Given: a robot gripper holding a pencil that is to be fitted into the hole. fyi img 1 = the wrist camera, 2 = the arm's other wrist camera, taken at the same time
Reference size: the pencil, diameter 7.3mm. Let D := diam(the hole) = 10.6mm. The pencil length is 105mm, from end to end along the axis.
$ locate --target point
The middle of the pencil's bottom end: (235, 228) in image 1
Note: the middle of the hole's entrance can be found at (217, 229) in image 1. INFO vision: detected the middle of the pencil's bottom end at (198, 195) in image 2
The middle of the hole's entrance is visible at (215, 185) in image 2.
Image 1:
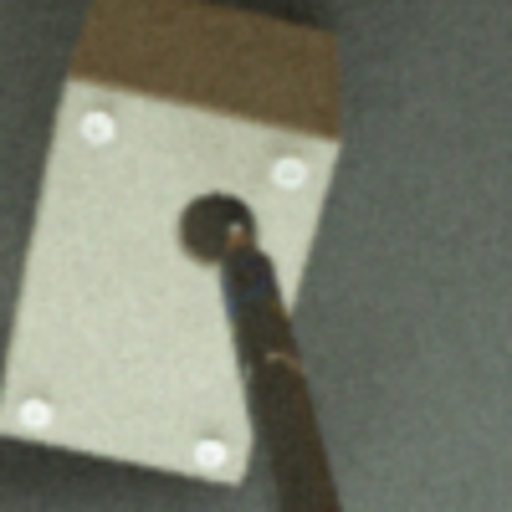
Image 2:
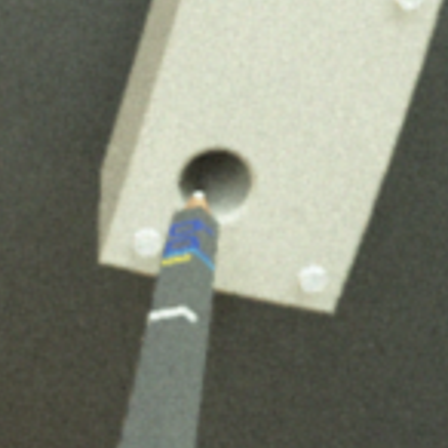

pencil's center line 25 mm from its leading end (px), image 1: (256, 315)
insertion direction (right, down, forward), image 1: [-0.02, -0.53, 0.85]
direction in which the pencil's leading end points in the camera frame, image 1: [-0.16, -0.51, 0.85]
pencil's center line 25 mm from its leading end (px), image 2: (186, 272)
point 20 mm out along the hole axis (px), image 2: (231, 240)
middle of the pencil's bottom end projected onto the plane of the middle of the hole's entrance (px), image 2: (197, 191)
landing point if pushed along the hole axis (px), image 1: (236, 223)

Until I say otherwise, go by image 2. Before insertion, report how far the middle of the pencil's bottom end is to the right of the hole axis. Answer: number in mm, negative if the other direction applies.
-2.7

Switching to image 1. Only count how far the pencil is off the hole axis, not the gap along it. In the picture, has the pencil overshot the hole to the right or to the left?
It has overshot to the right.

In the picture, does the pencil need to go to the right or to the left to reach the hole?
It needs to go to the left.
